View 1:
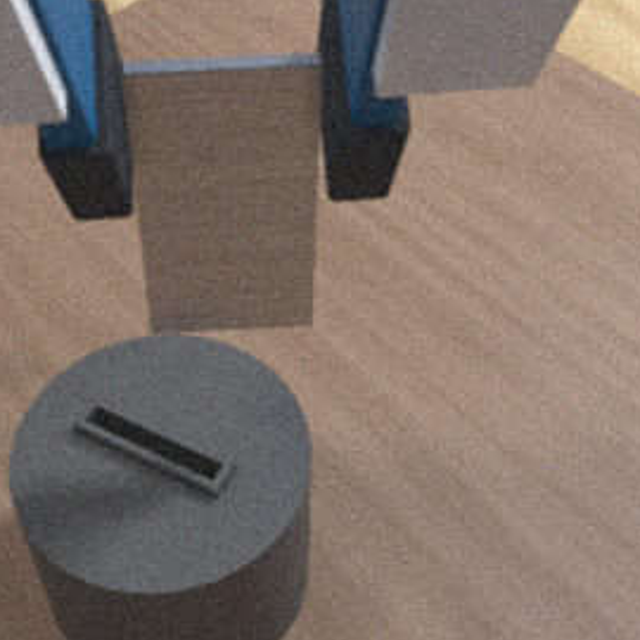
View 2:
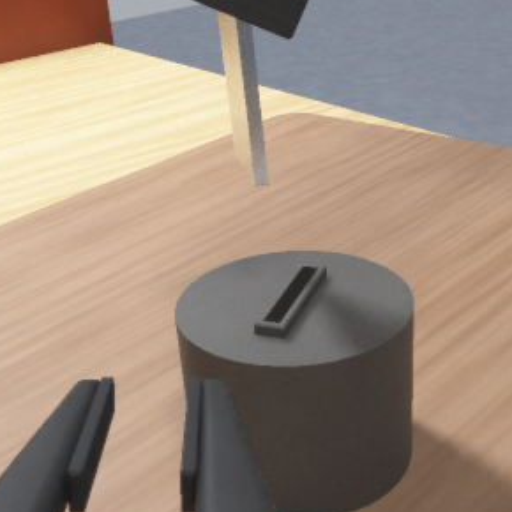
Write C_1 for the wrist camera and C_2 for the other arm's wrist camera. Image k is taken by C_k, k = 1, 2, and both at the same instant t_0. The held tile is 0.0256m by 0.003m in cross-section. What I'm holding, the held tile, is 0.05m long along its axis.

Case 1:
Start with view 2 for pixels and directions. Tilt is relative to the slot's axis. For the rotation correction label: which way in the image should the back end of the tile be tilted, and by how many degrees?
Right, 2°
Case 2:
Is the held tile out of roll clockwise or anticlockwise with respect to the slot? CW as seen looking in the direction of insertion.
Anticlockwise
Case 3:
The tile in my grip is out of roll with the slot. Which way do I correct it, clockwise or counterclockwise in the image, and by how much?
Clockwise, by 32°.
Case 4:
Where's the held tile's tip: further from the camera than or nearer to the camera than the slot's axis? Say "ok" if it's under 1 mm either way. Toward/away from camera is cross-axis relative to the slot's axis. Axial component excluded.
Further
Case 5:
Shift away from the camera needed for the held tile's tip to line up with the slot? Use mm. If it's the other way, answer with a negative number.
-13.9
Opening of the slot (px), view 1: [152, 442]
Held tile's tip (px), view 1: [231, 323]
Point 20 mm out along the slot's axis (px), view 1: [140, 371]
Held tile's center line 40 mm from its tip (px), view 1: [224, 123]
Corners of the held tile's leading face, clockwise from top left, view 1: [151, 320], [310, 312], [312, 326], [151, 334]
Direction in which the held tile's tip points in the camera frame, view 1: [0.02, 0.71, 0.70]
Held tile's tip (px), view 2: [250, 167]
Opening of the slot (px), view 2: [292, 292]
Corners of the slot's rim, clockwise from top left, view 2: [302, 266], [318, 267], [279, 323], [262, 320]
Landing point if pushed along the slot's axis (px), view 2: [258, 267]
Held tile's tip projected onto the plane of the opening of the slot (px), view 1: [237, 414]
